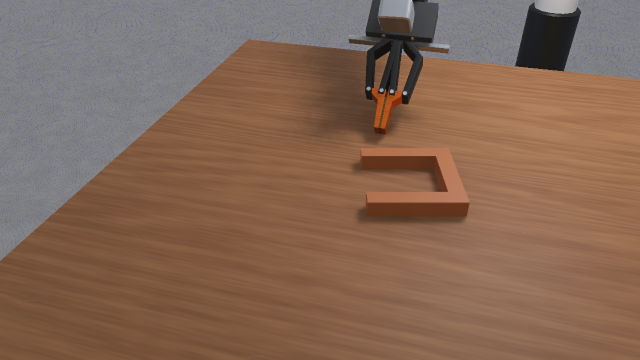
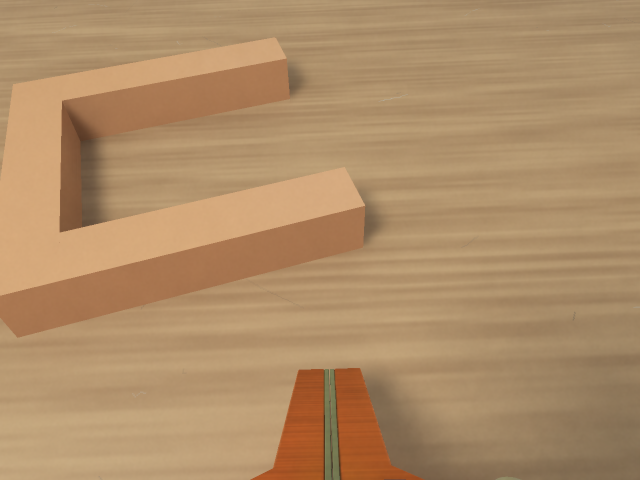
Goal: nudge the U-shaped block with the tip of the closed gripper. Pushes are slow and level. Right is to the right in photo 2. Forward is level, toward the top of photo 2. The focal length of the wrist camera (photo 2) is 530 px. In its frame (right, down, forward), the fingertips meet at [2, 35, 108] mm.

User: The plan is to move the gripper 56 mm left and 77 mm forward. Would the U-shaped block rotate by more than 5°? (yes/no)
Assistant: no

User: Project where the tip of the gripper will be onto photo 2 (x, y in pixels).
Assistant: [143, 169]

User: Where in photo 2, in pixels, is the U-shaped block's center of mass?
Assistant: [140, 164]
